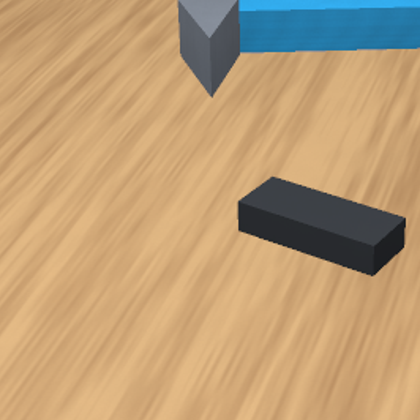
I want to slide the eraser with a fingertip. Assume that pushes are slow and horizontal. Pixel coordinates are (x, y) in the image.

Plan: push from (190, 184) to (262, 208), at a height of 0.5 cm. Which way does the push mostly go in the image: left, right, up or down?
right

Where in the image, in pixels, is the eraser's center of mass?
(320, 224)

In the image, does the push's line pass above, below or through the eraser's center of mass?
Through it

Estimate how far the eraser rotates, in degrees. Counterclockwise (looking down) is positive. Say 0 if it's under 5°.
0
